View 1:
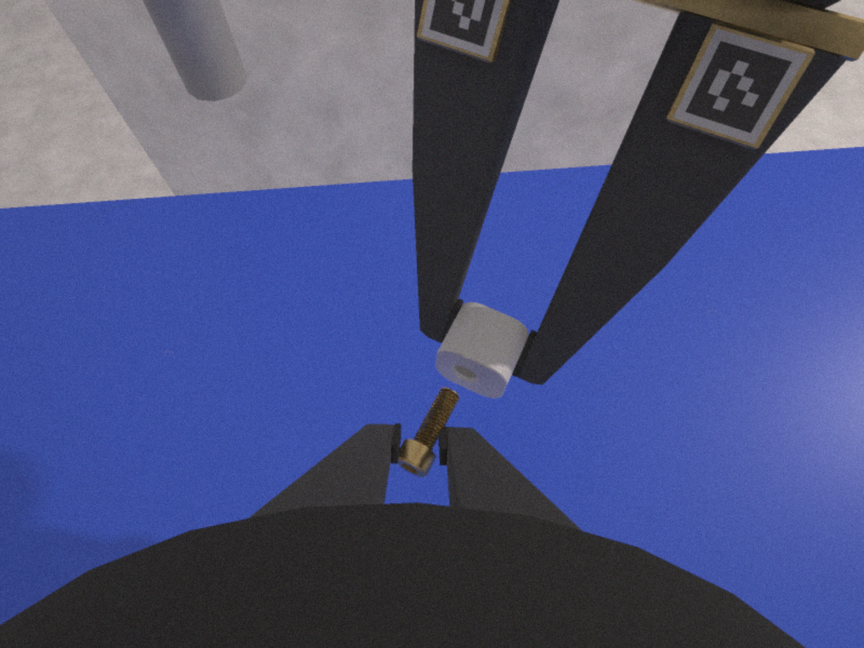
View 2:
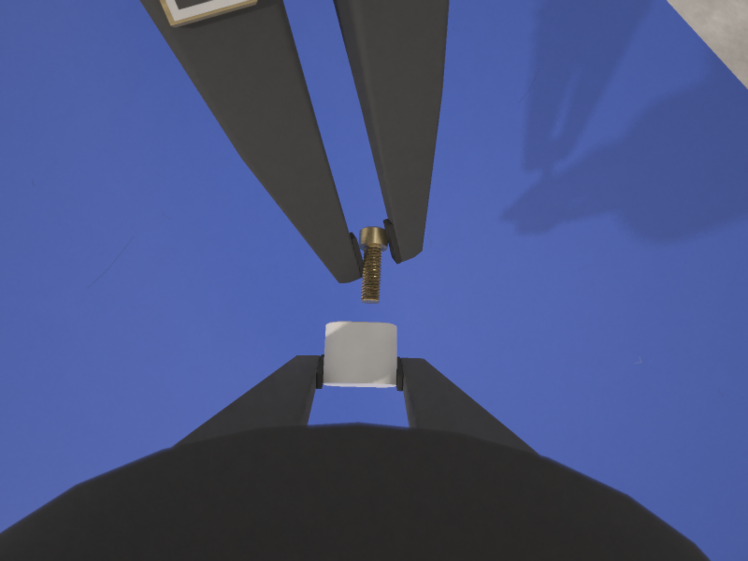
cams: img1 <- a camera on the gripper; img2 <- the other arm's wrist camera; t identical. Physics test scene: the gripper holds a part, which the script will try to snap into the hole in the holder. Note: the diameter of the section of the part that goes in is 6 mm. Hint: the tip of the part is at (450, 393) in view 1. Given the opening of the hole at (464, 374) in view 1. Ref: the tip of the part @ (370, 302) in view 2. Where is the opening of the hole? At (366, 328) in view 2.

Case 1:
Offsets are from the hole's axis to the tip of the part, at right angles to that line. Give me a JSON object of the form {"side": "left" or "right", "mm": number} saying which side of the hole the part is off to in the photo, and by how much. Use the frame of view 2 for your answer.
{"side": "right", "mm": 1.0}

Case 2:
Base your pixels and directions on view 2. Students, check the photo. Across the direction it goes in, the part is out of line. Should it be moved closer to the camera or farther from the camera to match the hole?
Farther

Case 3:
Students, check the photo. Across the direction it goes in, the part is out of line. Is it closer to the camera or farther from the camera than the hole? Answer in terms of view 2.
Closer

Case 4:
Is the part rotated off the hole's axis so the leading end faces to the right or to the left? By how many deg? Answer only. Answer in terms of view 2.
Left, 1 degree
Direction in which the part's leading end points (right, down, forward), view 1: [0.46, -0.75, 0.48]
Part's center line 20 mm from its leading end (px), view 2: (373, 240)
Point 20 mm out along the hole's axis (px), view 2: (368, 266)
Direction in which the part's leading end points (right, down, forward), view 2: [-0.05, 0.97, -0.25]
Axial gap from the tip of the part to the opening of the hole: 7.7 mm
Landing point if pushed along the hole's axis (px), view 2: (369, 327)
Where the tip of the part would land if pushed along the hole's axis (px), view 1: (461, 369)

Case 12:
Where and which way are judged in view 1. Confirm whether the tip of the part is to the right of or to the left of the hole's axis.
Left
